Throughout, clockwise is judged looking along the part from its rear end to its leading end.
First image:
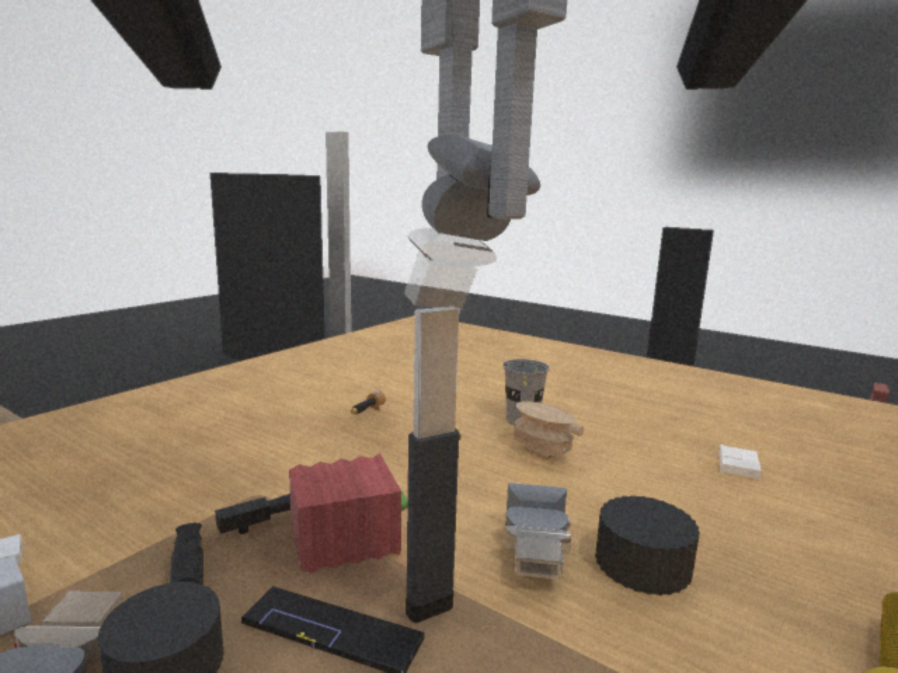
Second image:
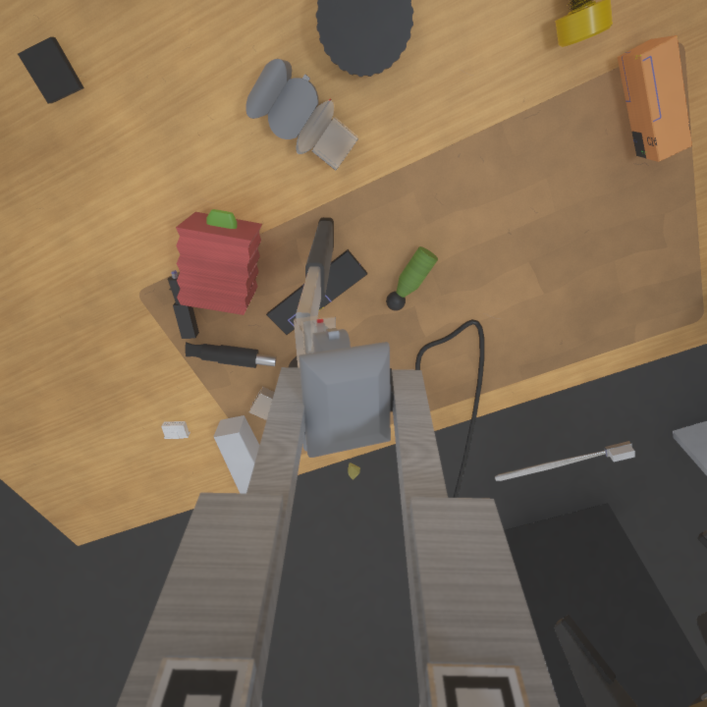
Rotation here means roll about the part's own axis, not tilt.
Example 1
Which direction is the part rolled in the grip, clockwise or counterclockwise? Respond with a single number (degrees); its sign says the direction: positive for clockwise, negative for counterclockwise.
-3
